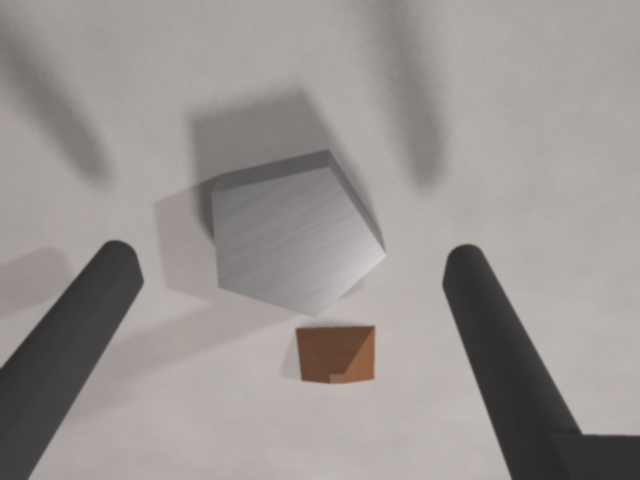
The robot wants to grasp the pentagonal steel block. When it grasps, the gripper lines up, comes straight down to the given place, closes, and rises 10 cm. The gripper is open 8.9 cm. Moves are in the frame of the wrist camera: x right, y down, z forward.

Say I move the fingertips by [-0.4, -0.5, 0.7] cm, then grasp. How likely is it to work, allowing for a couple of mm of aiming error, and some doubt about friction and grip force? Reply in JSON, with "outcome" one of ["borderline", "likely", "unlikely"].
{"outcome": "borderline"}

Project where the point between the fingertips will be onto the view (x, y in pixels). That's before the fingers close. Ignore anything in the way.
[281, 251]
